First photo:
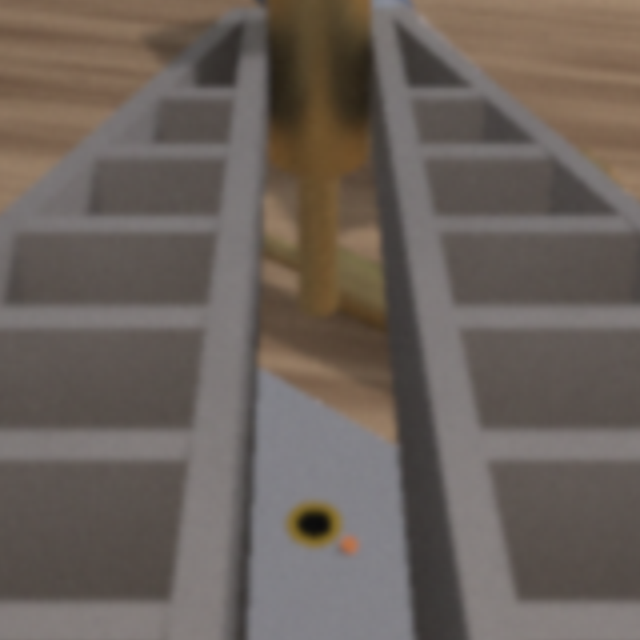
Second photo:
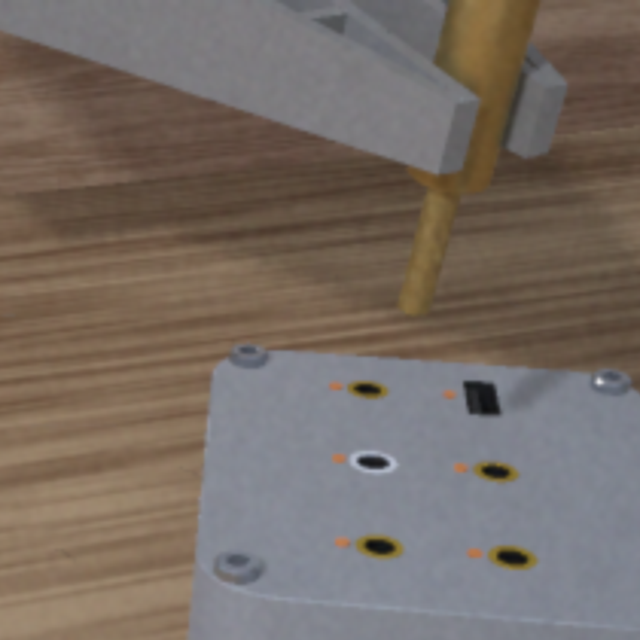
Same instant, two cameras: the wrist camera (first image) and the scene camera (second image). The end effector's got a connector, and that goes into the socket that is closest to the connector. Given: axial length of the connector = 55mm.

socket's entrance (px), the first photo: x=314, y=524
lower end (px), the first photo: x=317, y=309
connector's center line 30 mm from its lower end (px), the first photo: x=319, y=37
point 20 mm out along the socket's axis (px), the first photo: x=316, y=397
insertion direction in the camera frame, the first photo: [0.00, 0.85, 0.52]
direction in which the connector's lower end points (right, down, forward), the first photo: [0.00, 0.91, 0.41]
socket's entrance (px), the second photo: x=379, y=546
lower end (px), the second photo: x=412, y=311
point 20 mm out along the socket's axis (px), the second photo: x=401, y=409
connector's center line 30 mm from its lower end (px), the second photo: x=474, y=75
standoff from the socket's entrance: 32.9 mm
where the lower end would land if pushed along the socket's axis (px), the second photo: x=376, y=544
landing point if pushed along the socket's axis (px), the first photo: x=314, y=528

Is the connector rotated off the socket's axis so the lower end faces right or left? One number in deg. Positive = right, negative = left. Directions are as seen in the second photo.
-5

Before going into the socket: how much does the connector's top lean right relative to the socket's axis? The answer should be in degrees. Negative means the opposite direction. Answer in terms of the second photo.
5

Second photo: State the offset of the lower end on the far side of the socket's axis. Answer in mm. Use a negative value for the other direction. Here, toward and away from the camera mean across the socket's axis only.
0.4

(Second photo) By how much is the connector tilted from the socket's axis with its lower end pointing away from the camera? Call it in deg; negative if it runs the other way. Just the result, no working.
5

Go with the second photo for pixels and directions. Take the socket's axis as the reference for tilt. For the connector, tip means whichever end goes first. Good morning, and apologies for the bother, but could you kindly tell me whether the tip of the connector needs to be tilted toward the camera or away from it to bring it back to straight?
Toward
